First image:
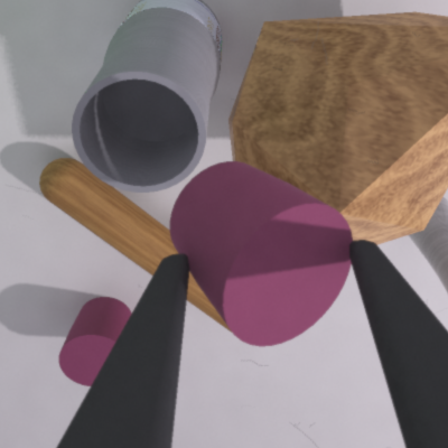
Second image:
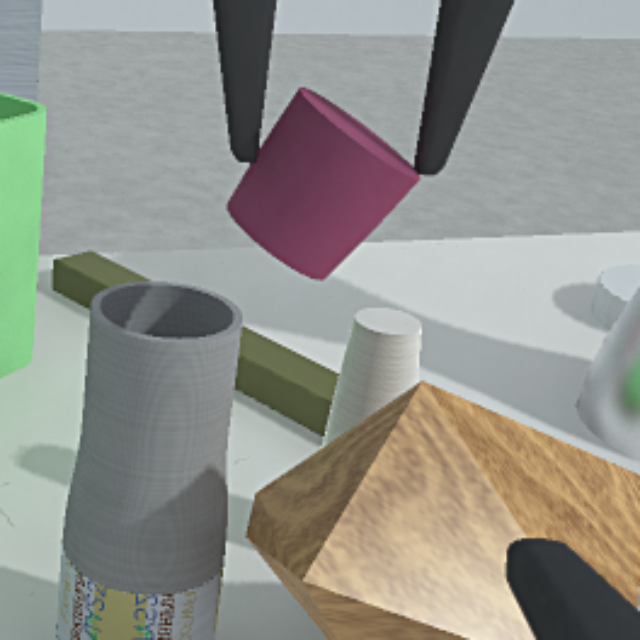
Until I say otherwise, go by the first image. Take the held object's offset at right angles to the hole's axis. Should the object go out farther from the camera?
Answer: No
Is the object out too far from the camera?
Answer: Yes
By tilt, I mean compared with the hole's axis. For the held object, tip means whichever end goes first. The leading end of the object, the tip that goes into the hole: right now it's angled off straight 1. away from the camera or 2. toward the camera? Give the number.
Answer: 1
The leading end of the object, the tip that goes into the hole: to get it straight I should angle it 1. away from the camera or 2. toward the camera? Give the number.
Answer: 2
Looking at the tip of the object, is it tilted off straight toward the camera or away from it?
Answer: Away
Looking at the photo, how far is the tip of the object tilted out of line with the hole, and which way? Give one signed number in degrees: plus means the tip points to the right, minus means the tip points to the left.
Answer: -29°
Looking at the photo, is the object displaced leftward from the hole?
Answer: No
